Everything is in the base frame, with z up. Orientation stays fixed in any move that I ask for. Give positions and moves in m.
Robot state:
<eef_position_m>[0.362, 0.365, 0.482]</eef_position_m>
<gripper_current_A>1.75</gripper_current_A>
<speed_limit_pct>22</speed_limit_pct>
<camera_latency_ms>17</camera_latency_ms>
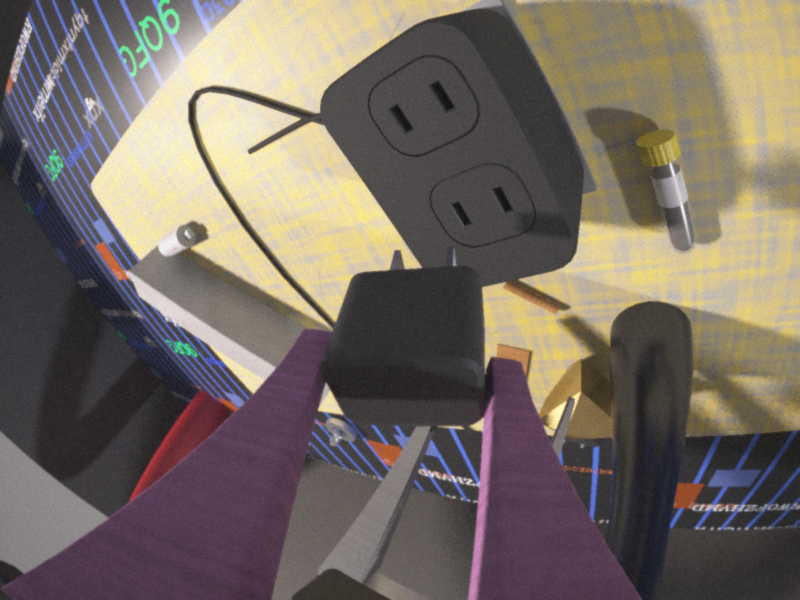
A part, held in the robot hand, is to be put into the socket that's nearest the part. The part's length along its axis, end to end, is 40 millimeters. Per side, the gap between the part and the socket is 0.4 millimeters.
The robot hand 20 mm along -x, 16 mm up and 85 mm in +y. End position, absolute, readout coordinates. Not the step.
[0.342, 0.450, 0.498]
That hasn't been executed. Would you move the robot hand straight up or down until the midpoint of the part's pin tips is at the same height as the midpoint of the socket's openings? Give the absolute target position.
[0.362, 0.365, 0.464]
